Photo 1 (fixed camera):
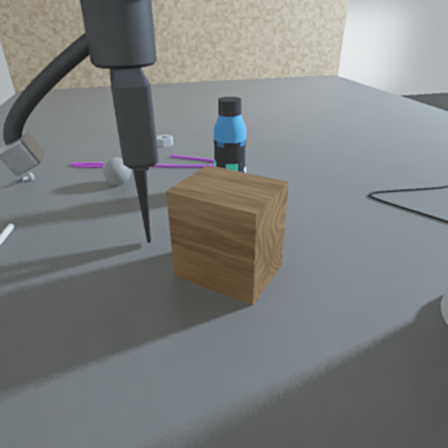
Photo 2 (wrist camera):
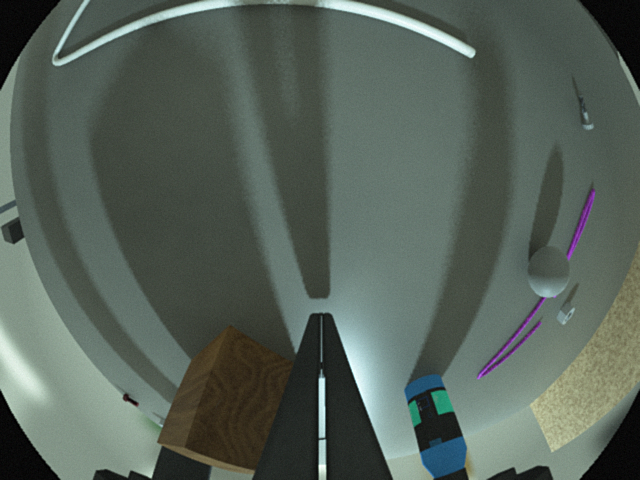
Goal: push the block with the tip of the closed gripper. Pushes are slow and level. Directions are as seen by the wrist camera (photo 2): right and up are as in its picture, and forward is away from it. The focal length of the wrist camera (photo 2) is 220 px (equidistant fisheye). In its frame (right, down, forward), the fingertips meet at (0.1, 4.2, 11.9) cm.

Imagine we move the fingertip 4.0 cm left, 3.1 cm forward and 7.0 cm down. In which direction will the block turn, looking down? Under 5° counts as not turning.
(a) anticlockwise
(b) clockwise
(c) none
b
